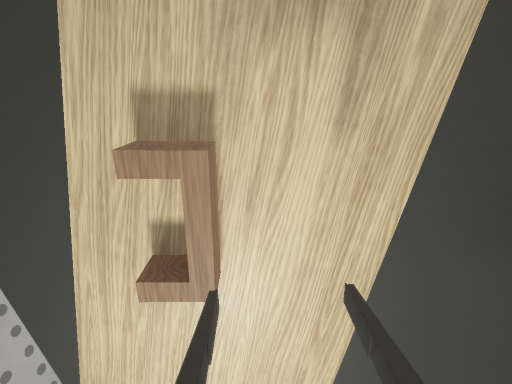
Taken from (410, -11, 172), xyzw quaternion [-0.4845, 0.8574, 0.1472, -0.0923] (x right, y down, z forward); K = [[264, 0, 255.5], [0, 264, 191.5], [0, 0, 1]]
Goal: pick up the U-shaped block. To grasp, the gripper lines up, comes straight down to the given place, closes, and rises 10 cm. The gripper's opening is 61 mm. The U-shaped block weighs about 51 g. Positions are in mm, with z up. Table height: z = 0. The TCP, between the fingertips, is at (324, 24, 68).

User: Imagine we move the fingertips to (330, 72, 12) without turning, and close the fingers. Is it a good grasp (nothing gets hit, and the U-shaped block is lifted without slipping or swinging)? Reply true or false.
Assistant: false

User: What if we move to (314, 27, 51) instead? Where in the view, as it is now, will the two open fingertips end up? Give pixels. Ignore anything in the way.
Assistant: (227, 290) and (336, 285)

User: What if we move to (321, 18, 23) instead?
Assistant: (237, 246) and (331, 242)

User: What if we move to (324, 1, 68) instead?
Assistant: (258, 277) and (387, 272)

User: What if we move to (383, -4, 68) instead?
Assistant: (195, 170) and (346, 163)
